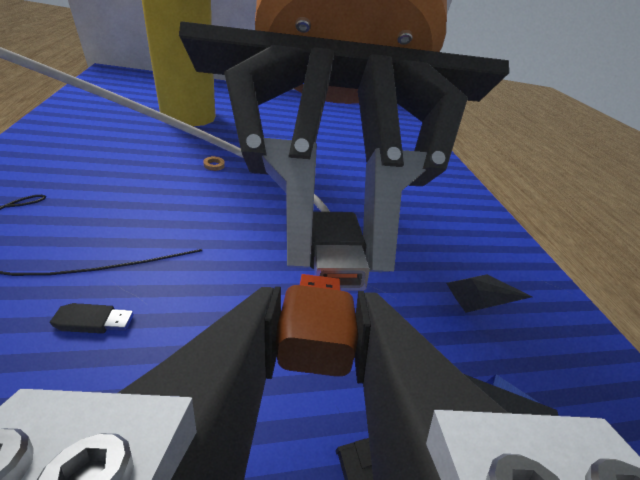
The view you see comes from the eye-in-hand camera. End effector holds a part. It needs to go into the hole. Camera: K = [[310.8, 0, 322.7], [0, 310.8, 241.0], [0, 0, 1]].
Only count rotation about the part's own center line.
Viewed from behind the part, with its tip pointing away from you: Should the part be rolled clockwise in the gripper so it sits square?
No

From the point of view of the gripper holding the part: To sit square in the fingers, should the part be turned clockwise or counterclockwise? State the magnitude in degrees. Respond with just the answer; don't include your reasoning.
5° counterclockwise
